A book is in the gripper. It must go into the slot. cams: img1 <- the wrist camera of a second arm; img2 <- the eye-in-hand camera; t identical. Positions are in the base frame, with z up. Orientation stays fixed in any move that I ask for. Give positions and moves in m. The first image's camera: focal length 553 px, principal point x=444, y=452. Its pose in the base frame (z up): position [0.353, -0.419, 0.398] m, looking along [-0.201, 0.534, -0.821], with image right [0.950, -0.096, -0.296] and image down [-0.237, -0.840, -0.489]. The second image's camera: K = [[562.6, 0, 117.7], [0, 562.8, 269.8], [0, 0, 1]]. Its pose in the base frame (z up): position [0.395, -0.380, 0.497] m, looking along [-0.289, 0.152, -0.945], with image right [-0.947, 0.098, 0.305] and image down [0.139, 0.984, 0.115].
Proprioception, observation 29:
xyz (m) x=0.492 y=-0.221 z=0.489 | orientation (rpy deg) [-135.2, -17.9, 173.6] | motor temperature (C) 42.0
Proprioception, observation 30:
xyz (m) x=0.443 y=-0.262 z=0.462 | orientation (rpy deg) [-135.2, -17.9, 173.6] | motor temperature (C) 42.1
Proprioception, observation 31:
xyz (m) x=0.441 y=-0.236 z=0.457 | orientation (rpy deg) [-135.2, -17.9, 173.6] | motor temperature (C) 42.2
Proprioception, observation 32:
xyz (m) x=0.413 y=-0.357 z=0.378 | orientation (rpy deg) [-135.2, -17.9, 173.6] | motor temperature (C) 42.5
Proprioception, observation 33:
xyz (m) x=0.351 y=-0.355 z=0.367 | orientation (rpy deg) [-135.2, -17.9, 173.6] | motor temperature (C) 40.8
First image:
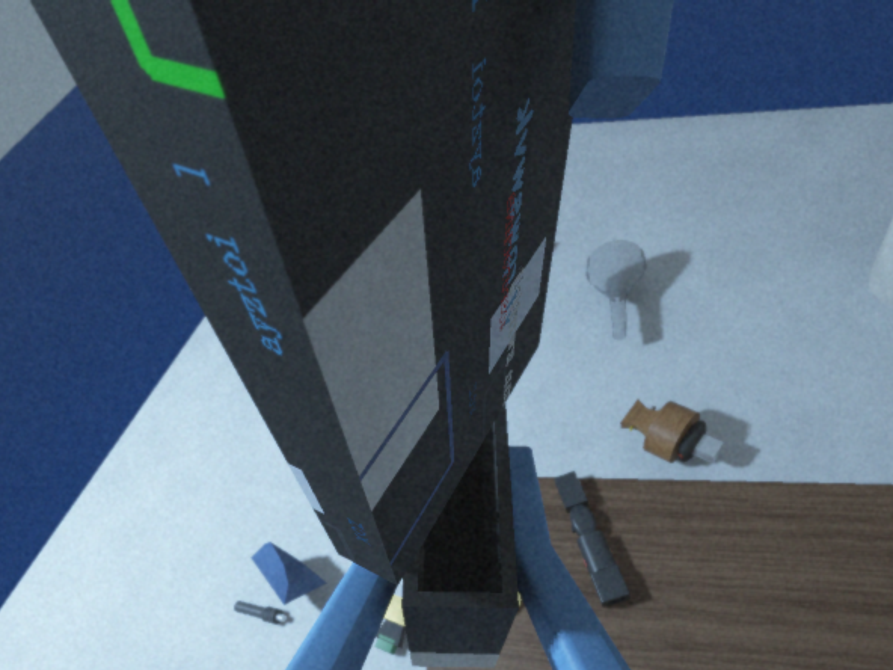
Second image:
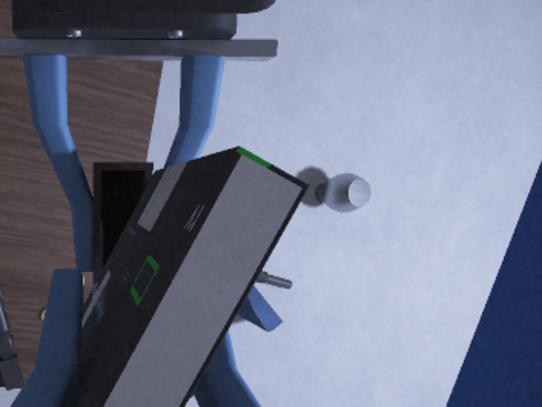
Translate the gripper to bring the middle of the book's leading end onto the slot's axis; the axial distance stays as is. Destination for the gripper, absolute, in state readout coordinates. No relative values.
x=0.353 y=-0.353 z=0.366

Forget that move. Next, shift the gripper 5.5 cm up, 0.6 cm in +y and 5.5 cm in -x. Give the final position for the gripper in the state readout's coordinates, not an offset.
x=0.296 y=-0.349 z=0.422
